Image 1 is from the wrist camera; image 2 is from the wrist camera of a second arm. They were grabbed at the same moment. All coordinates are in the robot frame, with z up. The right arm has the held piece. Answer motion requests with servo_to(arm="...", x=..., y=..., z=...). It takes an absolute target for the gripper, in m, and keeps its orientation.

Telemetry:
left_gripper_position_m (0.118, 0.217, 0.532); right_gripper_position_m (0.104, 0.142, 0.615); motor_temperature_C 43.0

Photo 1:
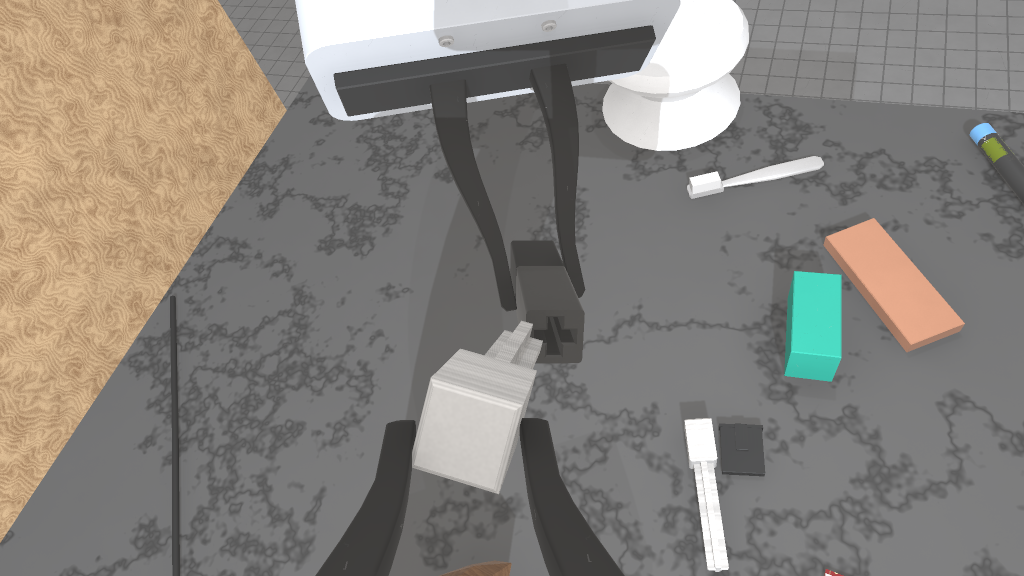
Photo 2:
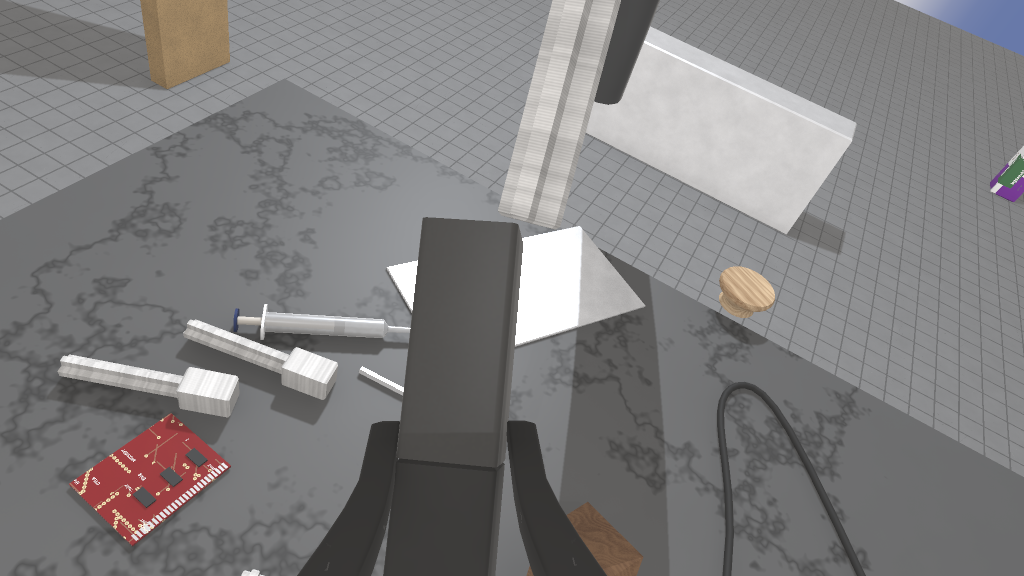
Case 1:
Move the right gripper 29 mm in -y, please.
servo_to(arm="right", x=0.104, y=0.113, z=0.615)
